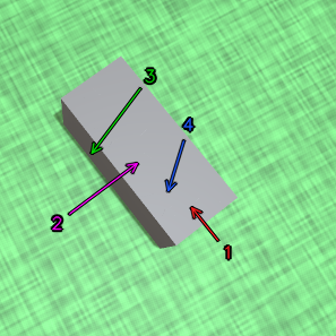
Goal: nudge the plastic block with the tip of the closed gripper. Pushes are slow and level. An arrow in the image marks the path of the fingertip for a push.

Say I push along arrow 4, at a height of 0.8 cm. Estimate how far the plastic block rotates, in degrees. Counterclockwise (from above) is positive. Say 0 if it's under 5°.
-28
